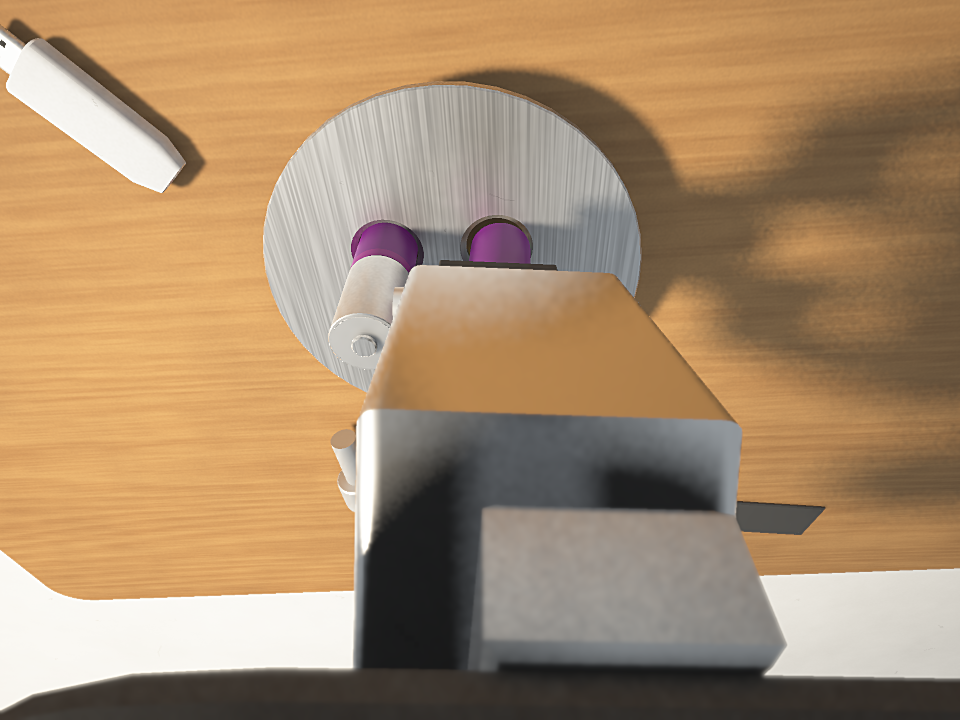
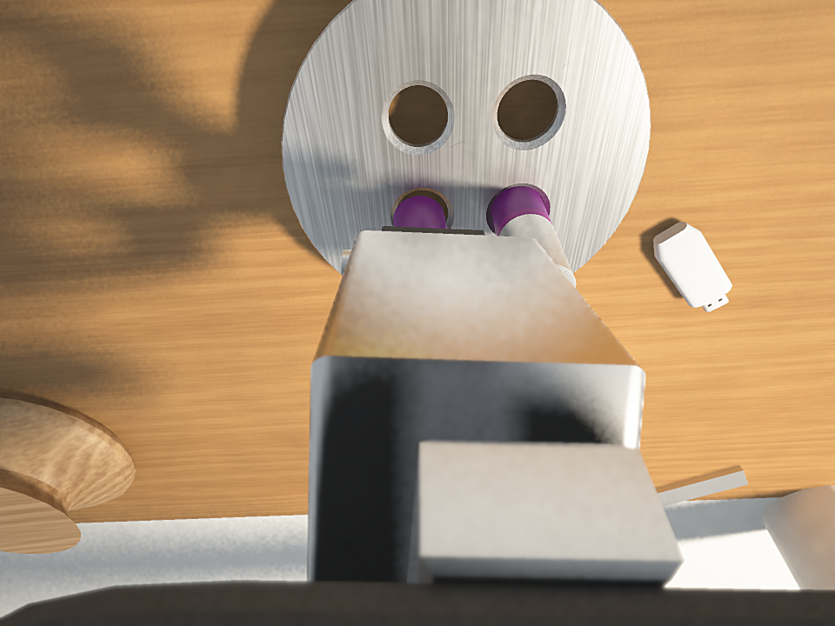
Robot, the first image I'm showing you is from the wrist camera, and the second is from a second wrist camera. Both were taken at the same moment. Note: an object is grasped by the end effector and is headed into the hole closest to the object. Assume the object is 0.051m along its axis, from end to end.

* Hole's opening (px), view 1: [496, 248]
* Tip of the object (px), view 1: [500, 249]
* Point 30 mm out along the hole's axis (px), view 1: [500, 323]
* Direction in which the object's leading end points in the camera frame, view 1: [0.06, -0.66, 0.75]
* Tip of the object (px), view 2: [418, 218]
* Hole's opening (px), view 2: [422, 216]
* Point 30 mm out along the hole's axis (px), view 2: [423, 282]
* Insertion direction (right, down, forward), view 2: [0.00, -0.66, 0.75]
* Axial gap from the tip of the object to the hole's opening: 0.6 mm
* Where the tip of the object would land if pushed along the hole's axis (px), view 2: [418, 217]
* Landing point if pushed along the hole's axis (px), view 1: [500, 247]
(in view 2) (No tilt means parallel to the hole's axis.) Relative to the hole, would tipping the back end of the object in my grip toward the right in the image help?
No
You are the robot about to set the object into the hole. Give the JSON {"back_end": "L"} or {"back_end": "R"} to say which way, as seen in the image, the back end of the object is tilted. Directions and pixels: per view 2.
{"back_end": "R"}
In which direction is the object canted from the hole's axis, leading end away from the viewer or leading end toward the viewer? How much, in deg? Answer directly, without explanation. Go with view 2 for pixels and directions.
0°
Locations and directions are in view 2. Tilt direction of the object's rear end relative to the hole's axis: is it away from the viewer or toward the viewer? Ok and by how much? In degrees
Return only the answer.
0°
